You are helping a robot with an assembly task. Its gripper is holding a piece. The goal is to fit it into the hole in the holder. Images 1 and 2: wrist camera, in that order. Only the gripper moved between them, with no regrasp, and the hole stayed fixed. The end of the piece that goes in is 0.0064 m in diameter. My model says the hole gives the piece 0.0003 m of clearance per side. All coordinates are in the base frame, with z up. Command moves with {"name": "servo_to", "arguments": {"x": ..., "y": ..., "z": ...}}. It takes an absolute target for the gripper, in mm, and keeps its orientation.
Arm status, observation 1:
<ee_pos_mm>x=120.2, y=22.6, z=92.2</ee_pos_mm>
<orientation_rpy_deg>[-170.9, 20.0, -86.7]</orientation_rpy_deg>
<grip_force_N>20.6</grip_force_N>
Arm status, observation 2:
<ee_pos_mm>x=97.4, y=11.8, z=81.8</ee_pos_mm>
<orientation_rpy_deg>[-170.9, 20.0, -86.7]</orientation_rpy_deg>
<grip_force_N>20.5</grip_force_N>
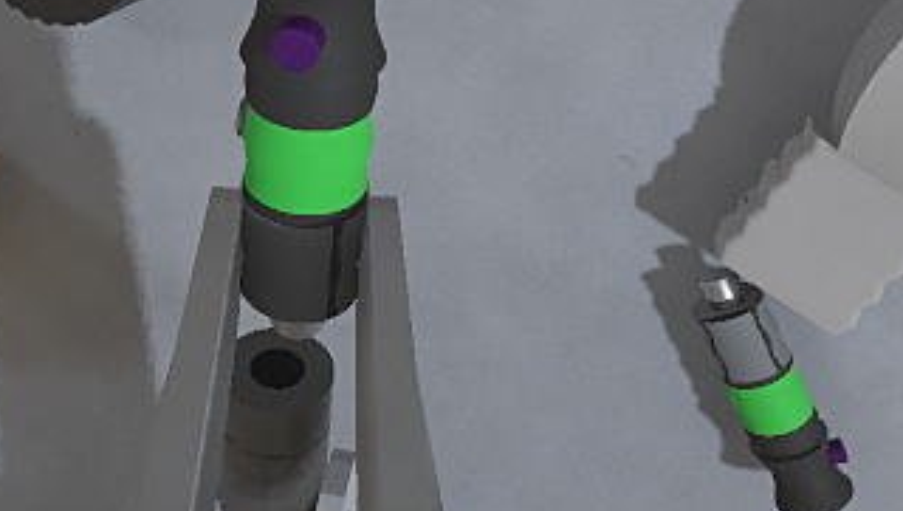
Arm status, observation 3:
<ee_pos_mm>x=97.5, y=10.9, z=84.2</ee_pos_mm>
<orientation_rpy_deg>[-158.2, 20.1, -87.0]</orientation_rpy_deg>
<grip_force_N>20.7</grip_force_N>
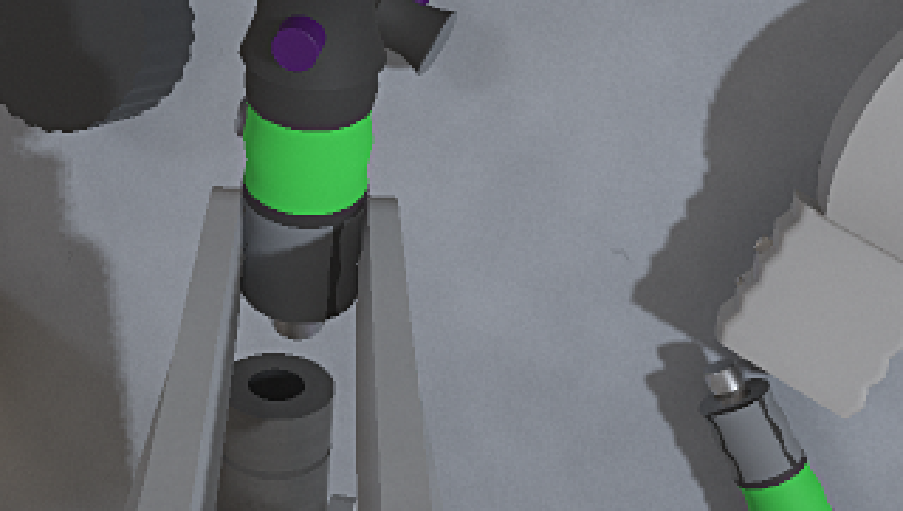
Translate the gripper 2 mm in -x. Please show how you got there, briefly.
Now at x=97.5, y=10.9, z=84.2
Move by x=-2.0, y=0.0, z=0.0
x: 97.5 - 2.0 = 95.5
y: 10.9 + 0.0 = 10.9
z: 84.2 + 0.0 = 84.2
Answer: {"name": "servo_to", "arguments": {"x": 95.5, "y": 10.9, "z": 84.2}}
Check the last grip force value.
20.7 N
